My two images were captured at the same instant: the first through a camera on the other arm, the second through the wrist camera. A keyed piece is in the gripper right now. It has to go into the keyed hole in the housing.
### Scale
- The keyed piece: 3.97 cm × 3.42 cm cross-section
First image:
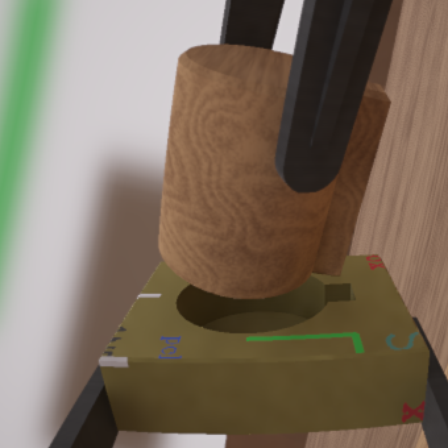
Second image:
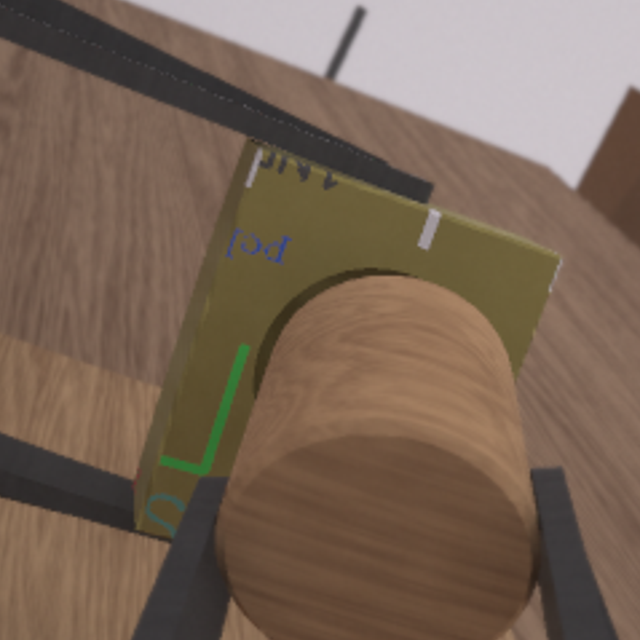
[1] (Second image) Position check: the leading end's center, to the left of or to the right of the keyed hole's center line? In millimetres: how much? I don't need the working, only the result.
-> Right, 0.8 mm
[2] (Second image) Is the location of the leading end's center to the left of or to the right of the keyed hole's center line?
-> Right
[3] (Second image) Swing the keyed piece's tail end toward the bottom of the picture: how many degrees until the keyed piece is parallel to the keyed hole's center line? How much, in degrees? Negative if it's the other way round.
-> -7
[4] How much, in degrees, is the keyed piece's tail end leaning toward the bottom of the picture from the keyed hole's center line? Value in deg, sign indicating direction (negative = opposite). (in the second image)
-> 7
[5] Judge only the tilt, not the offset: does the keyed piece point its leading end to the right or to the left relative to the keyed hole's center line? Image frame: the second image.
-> Right
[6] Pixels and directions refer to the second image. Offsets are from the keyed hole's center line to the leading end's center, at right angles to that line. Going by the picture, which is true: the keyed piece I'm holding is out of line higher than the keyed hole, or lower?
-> higher
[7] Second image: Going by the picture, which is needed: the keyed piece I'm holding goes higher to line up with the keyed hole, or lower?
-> lower
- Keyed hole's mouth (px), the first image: (252, 295)
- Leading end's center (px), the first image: (236, 252)
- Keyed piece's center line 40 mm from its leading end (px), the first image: (269, 72)
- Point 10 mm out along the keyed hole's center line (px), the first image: (249, 254)
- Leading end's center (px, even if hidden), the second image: (390, 386)
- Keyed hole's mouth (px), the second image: (367, 380)
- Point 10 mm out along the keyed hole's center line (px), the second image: (384, 403)
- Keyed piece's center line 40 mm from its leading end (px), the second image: (377, 558)
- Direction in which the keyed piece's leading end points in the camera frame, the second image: [-0.09, -0.28, 0.96]
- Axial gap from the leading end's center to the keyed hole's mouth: 10.7 mm
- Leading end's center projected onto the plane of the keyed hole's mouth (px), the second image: (372, 363)
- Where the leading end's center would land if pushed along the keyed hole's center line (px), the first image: (240, 296)
